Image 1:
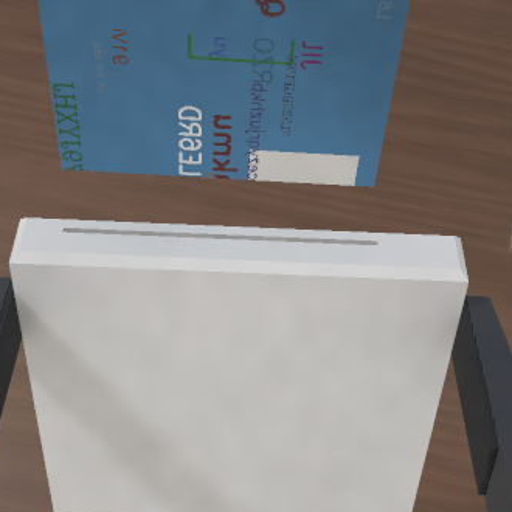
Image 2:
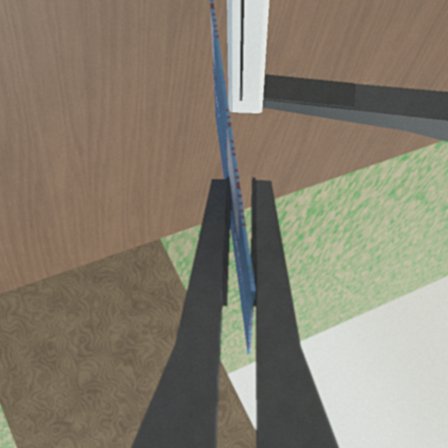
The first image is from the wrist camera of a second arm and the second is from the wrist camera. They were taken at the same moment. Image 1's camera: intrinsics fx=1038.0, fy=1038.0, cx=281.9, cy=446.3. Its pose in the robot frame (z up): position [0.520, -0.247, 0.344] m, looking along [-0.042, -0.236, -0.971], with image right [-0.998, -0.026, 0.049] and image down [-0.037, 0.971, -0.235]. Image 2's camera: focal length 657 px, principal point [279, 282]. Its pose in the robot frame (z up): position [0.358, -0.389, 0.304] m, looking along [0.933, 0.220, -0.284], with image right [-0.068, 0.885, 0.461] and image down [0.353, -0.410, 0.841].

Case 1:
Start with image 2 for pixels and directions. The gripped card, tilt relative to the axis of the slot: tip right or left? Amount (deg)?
8.2° left
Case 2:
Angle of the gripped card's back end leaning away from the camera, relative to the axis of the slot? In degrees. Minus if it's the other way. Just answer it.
-1.0
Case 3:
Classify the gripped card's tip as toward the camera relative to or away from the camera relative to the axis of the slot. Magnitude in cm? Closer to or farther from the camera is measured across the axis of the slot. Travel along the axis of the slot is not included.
0.10 cm away
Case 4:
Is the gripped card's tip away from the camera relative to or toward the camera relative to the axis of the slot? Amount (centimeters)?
0.10 cm away
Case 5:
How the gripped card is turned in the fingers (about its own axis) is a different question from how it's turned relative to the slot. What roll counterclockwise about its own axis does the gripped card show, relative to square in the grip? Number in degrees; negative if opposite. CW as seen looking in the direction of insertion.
0.1
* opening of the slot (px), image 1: [221, 236]
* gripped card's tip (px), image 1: [219, 177]
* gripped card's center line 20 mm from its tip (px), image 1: [221, 81]
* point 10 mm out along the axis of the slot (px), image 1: [222, 187]
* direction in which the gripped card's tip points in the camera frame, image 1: [-0.07, 0.54, 0.84]
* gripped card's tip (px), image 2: [214, 64]
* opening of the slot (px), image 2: [241, 48]
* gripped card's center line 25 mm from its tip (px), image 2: [223, 132]
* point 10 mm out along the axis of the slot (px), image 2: [241, 74]
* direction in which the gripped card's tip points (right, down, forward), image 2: [-0.15, -0.92, 0.35]
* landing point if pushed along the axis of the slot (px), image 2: [214, 48]
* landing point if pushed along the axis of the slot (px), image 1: [219, 207]
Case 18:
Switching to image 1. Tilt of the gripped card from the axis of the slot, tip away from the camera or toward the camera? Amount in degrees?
8.3° away
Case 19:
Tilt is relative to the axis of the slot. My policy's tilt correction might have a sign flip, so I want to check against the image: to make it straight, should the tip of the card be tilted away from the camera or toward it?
The tip should be tilted toward the camera.
